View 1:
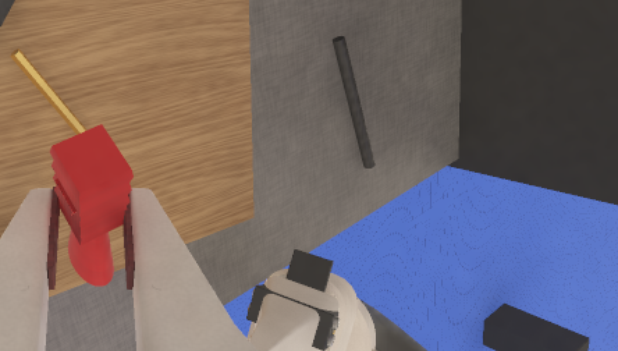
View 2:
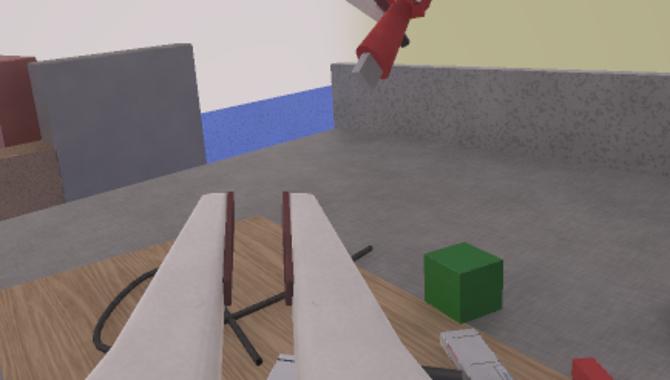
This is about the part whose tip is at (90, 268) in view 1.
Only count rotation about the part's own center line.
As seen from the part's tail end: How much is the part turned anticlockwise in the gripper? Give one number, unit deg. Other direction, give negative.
+28
